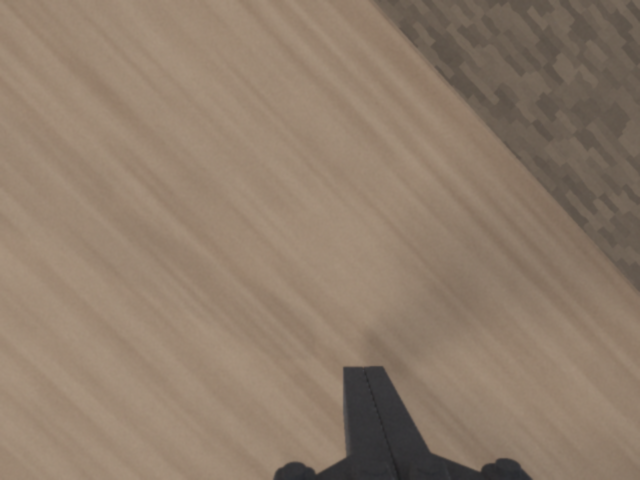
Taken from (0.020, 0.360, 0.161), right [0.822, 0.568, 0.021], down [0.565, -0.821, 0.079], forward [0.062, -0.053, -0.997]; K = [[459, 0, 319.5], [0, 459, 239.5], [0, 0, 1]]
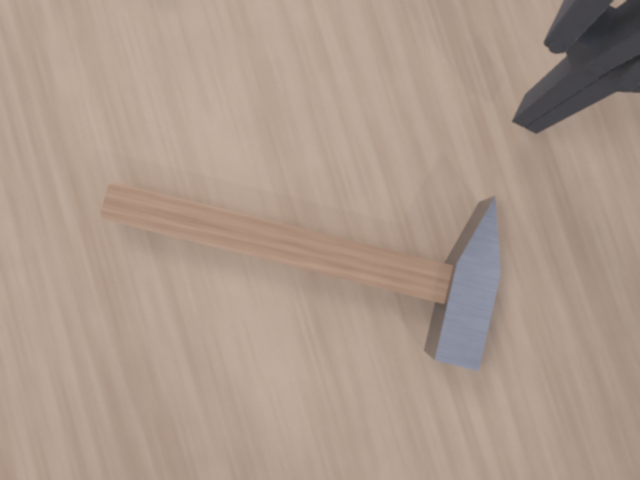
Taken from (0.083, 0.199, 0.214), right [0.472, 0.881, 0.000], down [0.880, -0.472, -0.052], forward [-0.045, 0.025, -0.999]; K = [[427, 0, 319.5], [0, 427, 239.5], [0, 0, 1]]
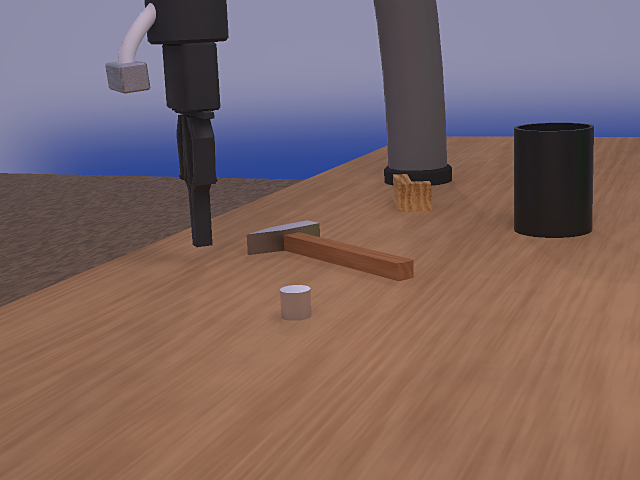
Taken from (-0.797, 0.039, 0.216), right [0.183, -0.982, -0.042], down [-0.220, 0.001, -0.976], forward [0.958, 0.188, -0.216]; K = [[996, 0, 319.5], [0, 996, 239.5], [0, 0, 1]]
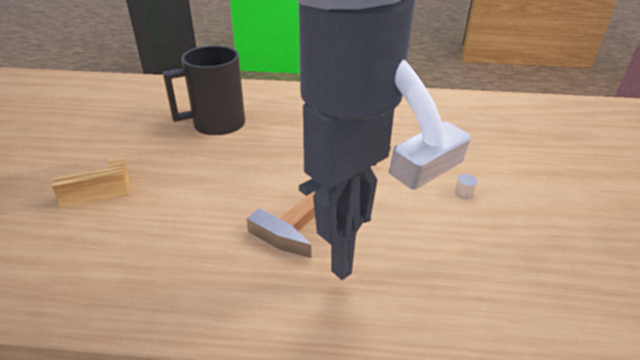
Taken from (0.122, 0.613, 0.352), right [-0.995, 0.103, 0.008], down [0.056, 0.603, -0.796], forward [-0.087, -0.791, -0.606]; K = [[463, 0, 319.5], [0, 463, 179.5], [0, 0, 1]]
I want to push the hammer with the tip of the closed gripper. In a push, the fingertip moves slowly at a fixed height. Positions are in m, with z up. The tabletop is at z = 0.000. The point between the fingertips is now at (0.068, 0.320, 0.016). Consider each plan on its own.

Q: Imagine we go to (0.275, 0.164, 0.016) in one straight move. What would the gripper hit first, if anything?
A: The hammer

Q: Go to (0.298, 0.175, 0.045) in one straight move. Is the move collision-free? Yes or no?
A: Yes

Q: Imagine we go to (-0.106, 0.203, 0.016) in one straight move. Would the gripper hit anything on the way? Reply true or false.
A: true

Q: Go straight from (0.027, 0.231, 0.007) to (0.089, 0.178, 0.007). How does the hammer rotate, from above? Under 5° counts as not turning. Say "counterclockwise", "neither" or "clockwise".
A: counterclockwise

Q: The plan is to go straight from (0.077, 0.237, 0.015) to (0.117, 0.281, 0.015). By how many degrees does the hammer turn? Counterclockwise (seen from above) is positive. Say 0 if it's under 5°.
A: -30

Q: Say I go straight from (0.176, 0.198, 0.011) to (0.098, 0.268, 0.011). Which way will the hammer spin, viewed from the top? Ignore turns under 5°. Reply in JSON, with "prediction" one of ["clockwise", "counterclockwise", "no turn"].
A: {"prediction": "counterclockwise"}

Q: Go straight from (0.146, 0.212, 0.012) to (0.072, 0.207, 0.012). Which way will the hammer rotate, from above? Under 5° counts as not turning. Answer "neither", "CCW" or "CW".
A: CW

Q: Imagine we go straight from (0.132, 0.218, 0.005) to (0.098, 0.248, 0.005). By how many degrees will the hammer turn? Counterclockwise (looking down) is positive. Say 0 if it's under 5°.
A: -37
